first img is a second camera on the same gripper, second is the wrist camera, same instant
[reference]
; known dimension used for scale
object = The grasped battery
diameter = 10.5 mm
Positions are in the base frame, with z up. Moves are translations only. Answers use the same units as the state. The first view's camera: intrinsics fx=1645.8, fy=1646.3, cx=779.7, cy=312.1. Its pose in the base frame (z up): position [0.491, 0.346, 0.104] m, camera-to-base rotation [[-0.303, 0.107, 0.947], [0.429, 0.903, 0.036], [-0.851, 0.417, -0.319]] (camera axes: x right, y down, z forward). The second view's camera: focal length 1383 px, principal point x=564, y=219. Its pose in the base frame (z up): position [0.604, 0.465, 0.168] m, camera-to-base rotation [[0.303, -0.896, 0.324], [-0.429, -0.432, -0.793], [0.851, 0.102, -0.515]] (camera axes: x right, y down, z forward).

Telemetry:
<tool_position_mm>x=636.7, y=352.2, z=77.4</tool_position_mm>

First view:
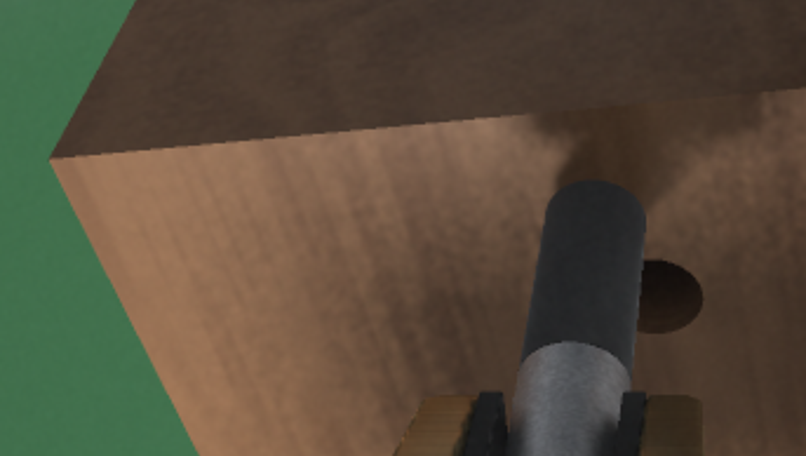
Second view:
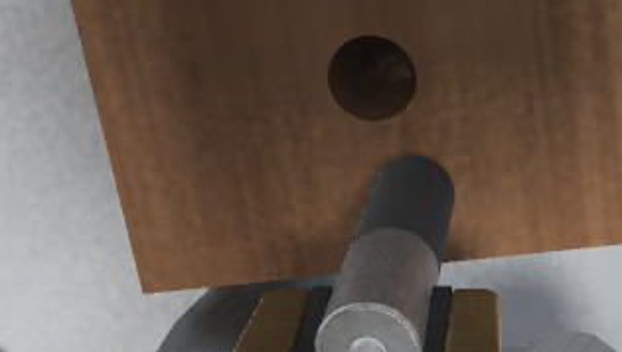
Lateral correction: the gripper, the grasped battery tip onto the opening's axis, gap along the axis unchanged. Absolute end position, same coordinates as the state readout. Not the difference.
x=645.2, y=364.1, z=74.5
